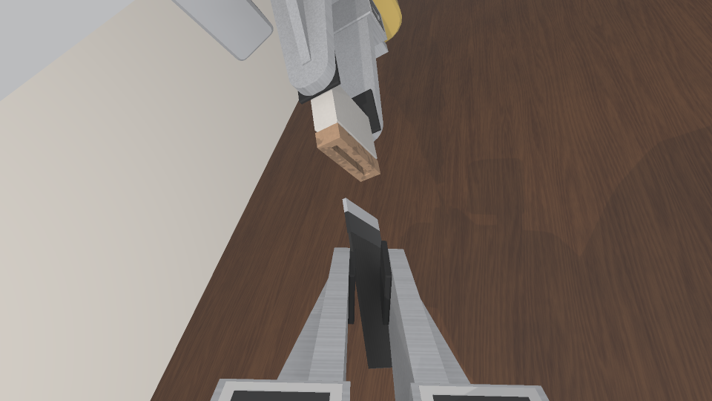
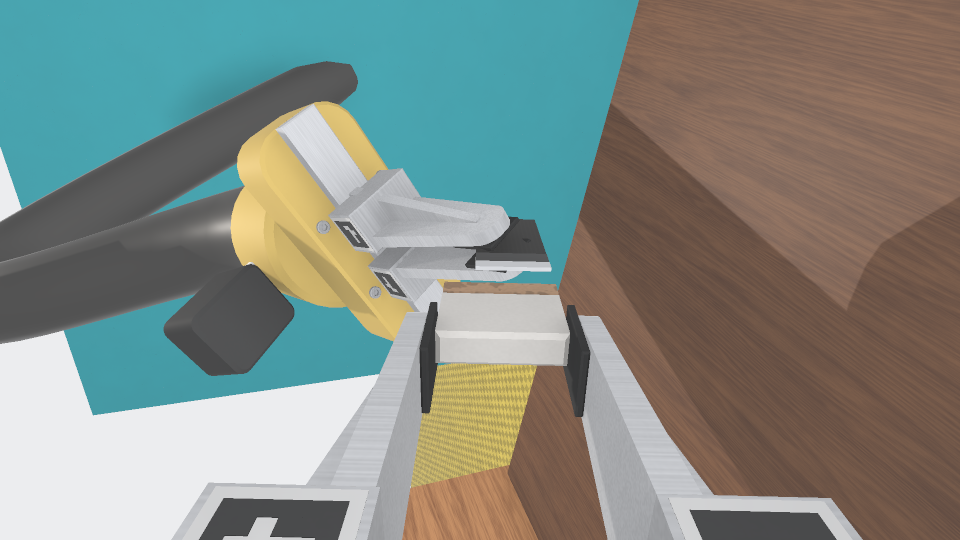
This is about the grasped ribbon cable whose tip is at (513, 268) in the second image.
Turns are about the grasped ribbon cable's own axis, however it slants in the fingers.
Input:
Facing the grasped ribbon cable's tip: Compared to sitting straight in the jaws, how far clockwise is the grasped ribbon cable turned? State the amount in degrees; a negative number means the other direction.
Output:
30
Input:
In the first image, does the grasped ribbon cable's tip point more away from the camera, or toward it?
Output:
Away
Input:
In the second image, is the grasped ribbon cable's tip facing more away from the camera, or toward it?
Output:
Toward
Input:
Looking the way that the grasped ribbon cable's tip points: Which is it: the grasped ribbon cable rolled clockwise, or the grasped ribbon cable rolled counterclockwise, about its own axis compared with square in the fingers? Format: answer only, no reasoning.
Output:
Counterclockwise
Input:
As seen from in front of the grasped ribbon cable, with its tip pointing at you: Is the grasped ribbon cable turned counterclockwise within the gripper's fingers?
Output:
No
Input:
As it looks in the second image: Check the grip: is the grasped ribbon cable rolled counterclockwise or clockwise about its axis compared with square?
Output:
Clockwise
